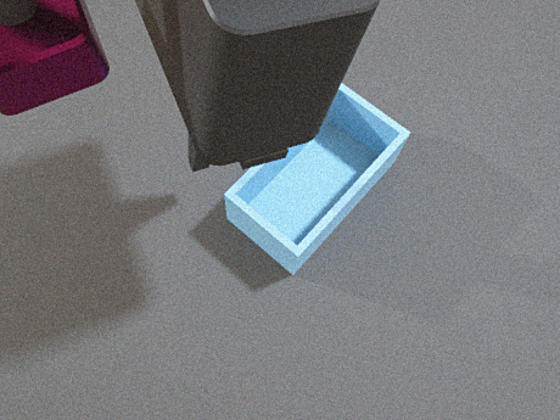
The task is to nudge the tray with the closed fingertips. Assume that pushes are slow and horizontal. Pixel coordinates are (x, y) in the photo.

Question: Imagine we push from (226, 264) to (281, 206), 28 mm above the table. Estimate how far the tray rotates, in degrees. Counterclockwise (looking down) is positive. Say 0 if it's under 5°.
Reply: 0
